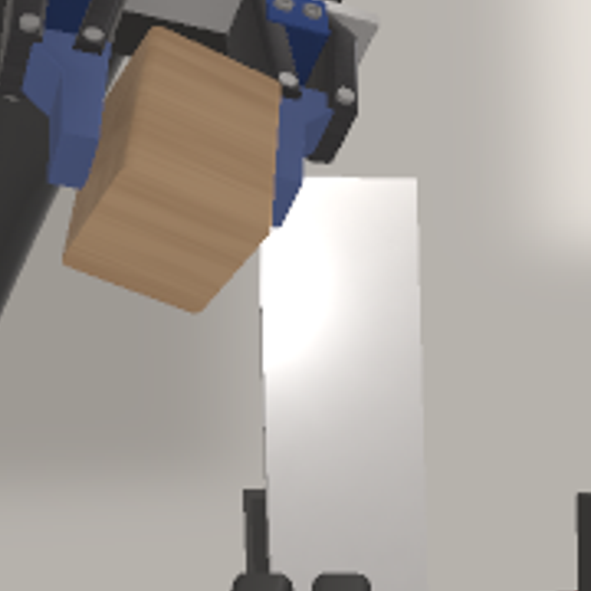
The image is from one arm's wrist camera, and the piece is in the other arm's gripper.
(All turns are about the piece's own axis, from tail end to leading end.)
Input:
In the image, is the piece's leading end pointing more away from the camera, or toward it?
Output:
Toward
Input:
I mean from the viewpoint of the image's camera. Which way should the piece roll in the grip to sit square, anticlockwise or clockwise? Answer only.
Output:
Anticlockwise
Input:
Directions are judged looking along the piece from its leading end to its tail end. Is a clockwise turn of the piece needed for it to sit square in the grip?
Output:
No
